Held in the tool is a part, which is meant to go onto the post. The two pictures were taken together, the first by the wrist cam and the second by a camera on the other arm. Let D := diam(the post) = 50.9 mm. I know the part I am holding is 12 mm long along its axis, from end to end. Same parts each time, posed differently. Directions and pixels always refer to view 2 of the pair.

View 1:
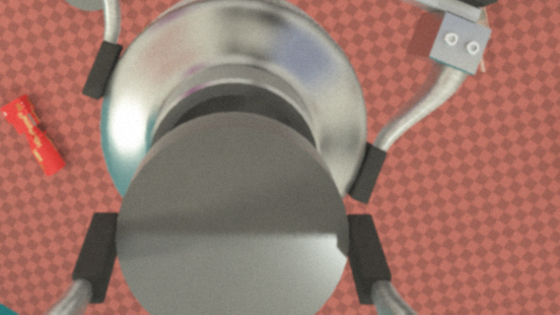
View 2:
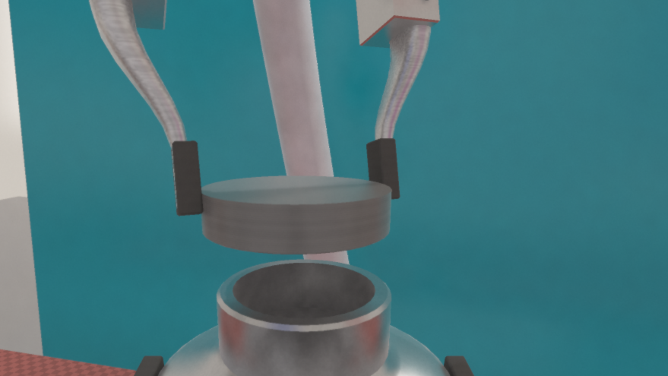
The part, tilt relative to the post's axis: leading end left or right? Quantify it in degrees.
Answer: 0 deg
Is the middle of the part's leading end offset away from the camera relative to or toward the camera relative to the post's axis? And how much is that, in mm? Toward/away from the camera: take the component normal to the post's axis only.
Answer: 5.9 mm away

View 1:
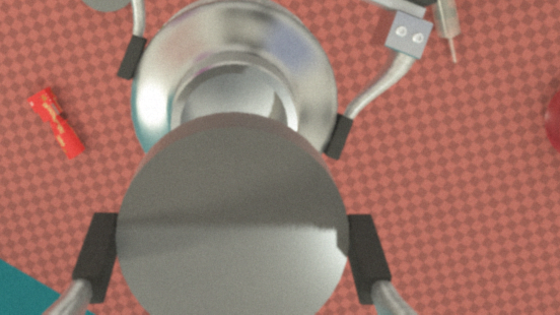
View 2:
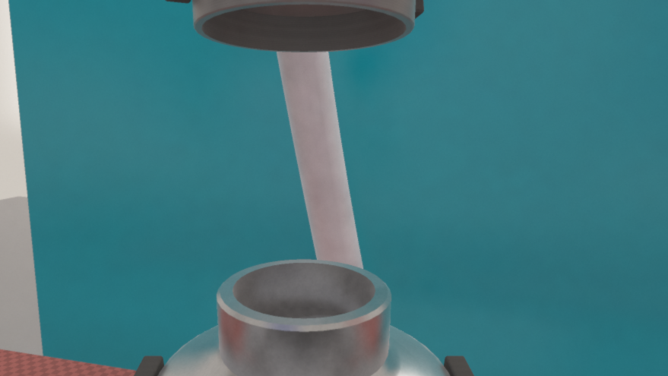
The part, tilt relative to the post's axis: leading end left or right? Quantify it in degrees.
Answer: 0 deg
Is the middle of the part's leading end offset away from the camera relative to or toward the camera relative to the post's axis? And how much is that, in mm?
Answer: 0.0 mm

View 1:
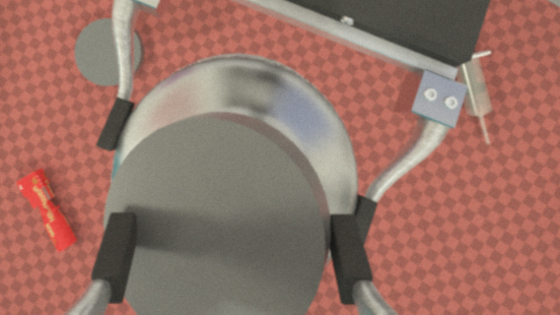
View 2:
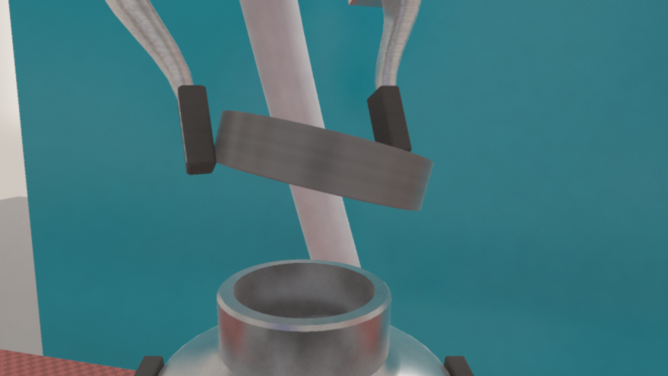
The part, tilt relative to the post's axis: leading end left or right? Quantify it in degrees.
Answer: 13 deg left
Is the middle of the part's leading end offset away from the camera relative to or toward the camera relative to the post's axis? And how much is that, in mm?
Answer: 6.0 mm toward

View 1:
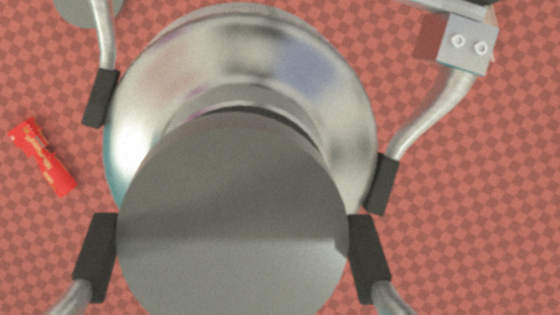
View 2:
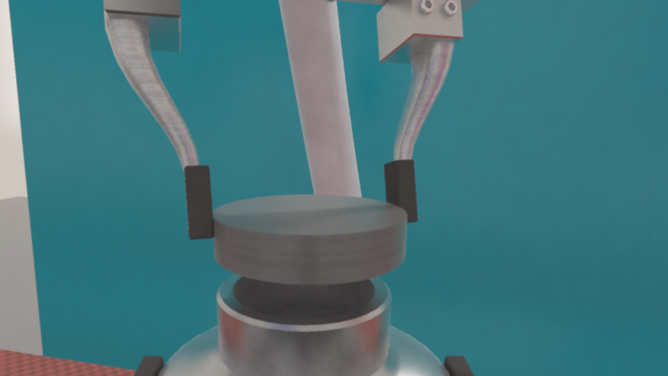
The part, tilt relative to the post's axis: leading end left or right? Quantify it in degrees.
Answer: 0 deg
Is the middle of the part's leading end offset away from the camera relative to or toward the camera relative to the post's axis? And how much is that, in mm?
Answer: 2.2 mm away

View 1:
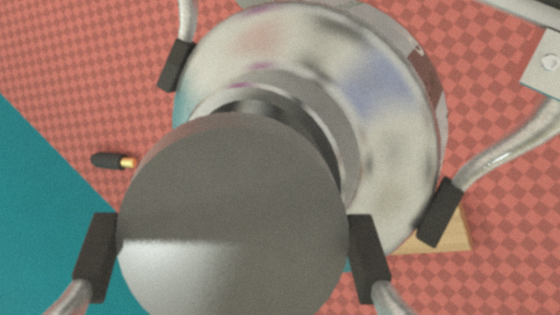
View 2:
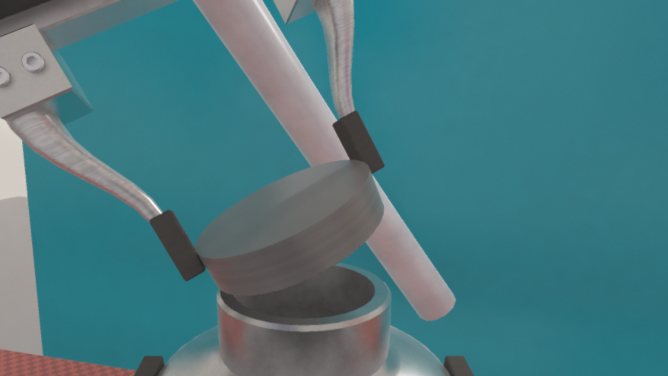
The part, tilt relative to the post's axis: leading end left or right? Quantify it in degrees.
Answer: 24 deg right
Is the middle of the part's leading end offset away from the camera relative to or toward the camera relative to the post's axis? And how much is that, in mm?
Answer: 5.9 mm away

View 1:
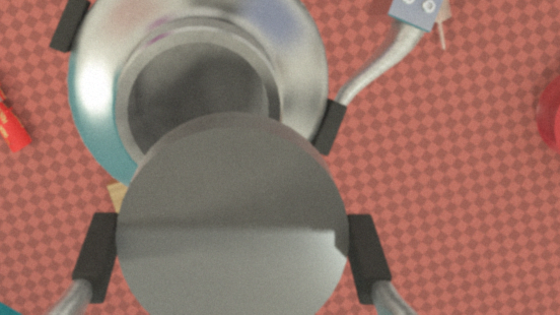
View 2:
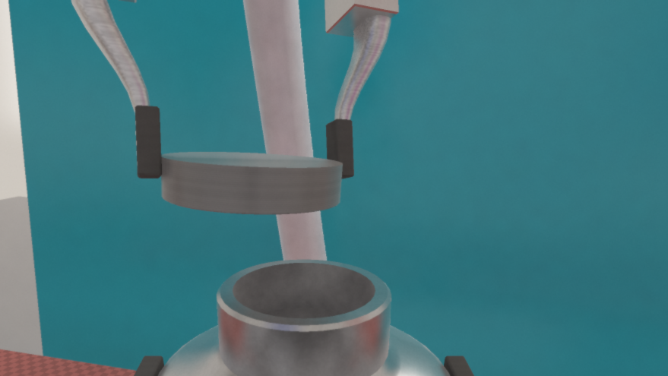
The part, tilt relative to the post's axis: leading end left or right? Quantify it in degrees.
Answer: 3 deg left
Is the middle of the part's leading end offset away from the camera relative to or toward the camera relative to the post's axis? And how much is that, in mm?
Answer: 15.7 mm away
